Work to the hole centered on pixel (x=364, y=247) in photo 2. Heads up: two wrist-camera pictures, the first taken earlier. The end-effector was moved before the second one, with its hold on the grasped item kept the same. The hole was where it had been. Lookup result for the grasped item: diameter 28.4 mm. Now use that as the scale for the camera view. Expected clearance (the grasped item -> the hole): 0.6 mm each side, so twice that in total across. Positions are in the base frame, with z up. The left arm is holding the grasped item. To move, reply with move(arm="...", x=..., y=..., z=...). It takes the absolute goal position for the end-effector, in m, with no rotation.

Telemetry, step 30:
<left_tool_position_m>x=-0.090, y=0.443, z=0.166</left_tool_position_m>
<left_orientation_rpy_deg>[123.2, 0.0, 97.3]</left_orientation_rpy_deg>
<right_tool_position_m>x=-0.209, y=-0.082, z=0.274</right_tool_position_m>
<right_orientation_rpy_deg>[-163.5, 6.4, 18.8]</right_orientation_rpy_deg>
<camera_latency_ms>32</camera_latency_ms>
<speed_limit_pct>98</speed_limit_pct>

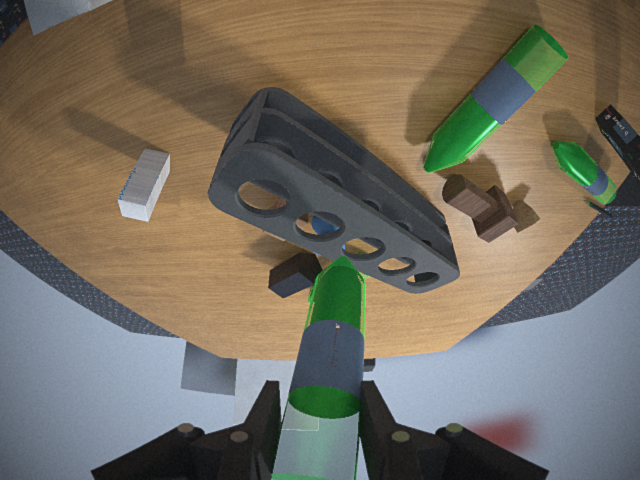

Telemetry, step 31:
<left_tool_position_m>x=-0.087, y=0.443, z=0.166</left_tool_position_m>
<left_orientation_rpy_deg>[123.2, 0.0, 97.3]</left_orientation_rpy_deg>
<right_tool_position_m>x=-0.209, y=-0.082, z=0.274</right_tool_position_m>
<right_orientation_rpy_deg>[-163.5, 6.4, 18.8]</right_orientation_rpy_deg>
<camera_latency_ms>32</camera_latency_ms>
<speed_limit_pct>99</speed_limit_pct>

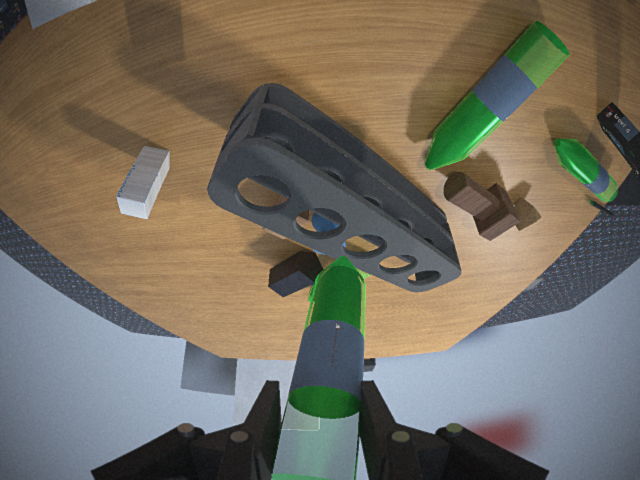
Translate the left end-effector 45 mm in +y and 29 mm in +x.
move(arm="left", x=-0.058, y=0.488, z=0.166)
